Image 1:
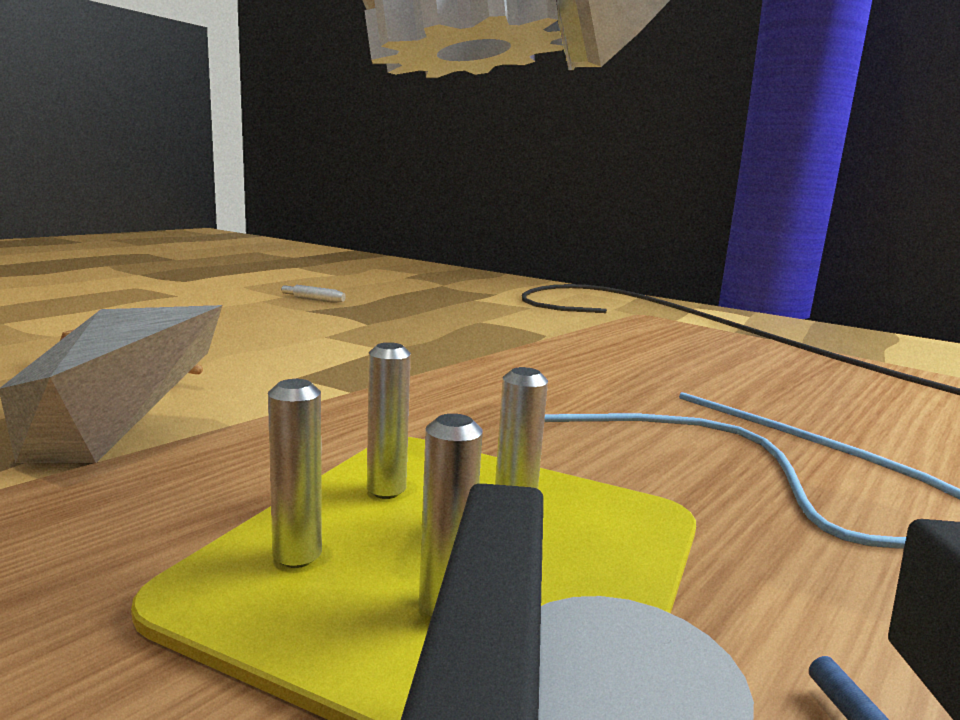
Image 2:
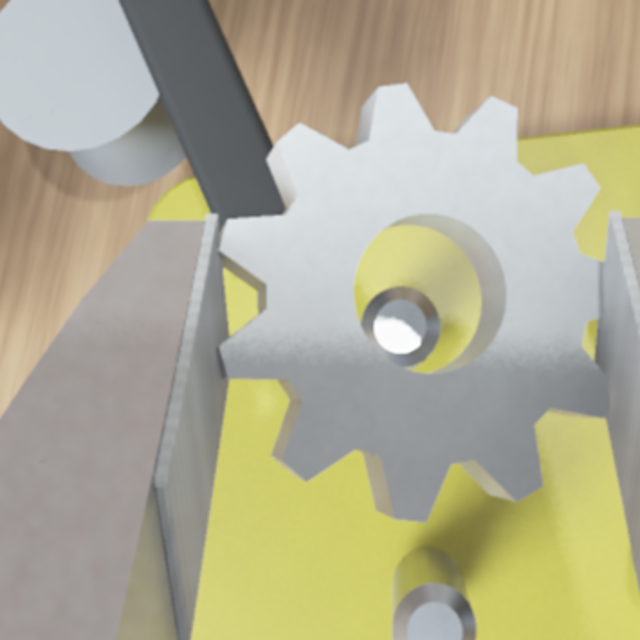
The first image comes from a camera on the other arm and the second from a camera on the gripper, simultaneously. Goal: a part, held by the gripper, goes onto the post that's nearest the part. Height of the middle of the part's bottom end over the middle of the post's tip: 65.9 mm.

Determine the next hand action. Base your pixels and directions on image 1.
Tilt the part's rear end 10.1° to the right and 6.3° nearer to the camera, pivoting on its lower end. Shift the part 1.1 mm nearer to the camera. Then slide it straight on.
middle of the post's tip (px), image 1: (454, 419)
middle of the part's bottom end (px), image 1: (473, 50)
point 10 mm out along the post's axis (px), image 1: (457, 370)
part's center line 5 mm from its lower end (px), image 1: (470, 18)
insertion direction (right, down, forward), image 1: [-0.06, 0.96, 0.28]
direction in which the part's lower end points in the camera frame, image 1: [0.12, 0.98, 0.18]
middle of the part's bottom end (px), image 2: (410, 298)
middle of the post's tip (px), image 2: (400, 325)
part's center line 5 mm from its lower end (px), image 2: (423, 294)
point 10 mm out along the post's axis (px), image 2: (400, 322)
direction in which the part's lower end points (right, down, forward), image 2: [-0.20, 0.28, 0.94]
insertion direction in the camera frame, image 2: [0.00, 0.28, 0.96]
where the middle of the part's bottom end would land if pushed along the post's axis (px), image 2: (405, 332)
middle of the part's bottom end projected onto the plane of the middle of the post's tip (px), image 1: (454, 417)
